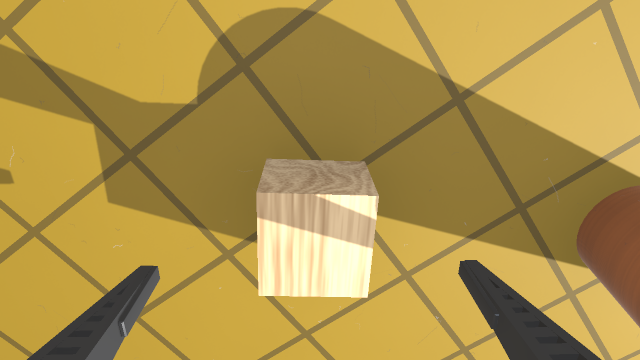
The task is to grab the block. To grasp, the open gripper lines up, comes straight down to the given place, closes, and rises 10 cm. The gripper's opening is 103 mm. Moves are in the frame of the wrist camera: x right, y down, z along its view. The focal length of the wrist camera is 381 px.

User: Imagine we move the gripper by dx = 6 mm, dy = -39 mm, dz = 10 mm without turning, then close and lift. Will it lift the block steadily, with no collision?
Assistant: No

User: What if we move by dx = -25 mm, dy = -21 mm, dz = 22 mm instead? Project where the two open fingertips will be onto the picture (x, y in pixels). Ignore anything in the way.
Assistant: [119, 204] and [376, 201]
